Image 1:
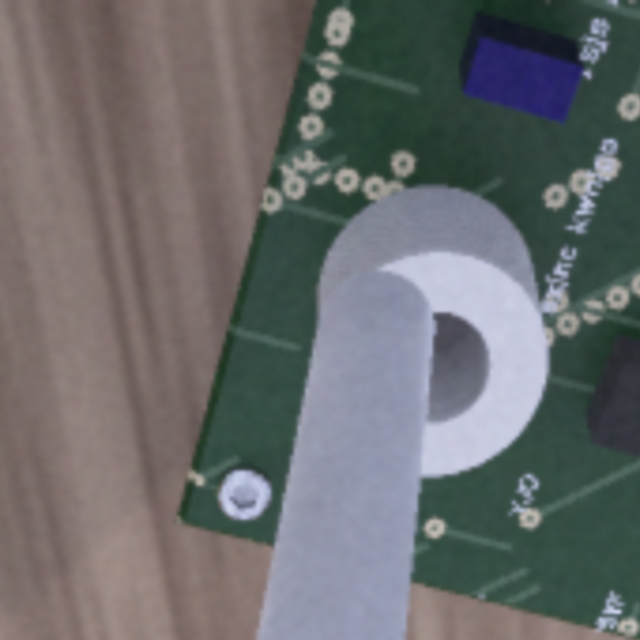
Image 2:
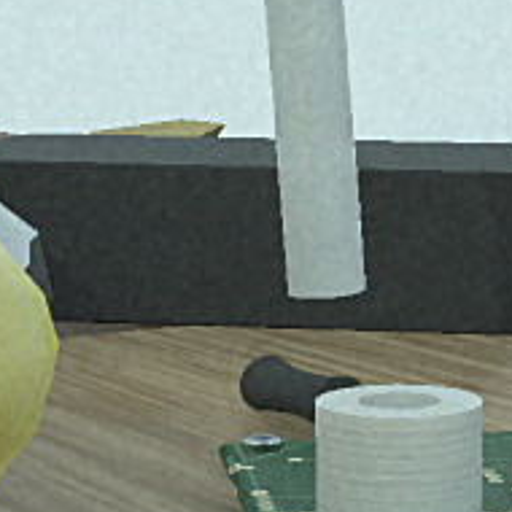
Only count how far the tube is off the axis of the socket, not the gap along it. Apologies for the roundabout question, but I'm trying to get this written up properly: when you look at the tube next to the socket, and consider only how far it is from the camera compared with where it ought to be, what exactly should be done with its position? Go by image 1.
Move it farther from the camera
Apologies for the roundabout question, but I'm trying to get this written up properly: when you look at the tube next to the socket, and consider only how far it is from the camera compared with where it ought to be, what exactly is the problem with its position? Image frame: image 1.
It's too close to the camera
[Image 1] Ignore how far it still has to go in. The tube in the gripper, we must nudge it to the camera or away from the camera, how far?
Away from the camera, 9.1 mm.
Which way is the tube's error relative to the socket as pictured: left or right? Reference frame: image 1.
Left
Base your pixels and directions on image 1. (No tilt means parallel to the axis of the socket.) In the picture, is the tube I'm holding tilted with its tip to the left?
No
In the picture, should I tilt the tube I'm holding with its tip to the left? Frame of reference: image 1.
Yes
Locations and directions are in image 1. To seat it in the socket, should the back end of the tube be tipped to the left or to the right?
right
